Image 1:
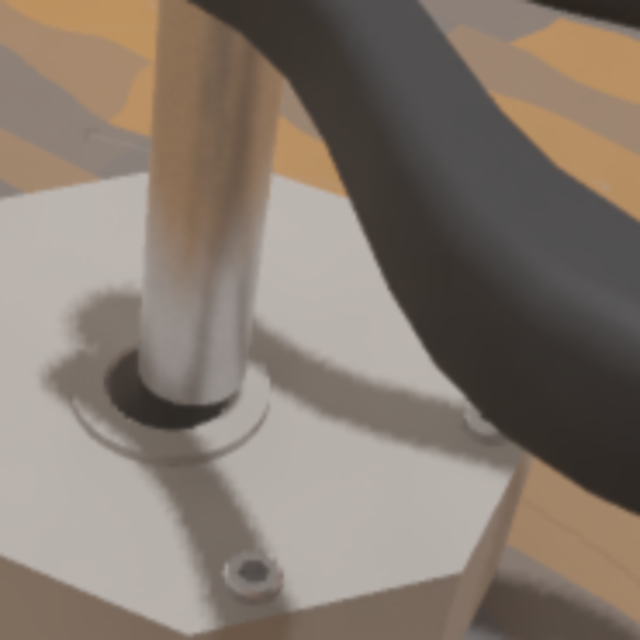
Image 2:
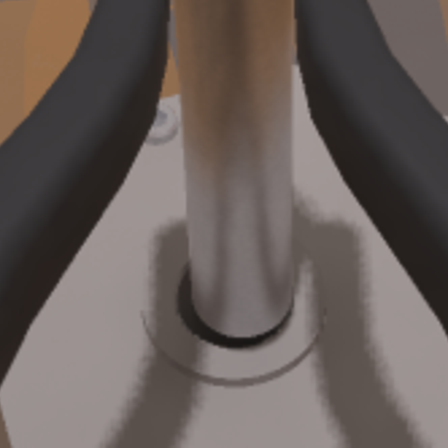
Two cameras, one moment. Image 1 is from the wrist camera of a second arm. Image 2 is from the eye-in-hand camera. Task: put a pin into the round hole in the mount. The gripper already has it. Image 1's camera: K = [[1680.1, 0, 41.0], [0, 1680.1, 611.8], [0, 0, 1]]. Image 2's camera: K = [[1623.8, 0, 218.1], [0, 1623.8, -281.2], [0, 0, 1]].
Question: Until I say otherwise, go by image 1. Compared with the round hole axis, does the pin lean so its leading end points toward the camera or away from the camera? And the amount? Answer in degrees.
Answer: 1° away

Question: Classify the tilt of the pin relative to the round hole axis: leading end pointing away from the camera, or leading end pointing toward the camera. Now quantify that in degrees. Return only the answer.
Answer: 1° away

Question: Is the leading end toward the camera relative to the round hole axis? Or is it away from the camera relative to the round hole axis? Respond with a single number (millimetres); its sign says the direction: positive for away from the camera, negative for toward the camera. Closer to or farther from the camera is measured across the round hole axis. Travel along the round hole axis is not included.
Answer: -1

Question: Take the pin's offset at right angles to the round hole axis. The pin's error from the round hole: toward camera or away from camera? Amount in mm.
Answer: Toward camera, 1 mm.

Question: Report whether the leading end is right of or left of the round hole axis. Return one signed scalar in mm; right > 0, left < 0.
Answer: 3
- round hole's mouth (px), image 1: [169, 383]
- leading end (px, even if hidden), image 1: [191, 374]
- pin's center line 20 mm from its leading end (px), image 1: [203, 248]
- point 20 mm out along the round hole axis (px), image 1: [179, 256]
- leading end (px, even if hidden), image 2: [242, 298]
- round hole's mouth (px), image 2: [233, 294]
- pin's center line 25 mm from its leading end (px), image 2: [238, 177]
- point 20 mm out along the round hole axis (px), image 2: [233, 198]
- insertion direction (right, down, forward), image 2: [0.01, 0.82, 0.57]
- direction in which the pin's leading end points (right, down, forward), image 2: [0.03, 0.81, 0.59]
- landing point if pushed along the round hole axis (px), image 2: [242, 310]
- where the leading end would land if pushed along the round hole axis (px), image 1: [190, 389]

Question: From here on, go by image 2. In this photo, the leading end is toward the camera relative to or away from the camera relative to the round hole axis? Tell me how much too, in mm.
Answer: 2 mm toward

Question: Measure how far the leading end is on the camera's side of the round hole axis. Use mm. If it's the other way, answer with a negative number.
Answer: 2
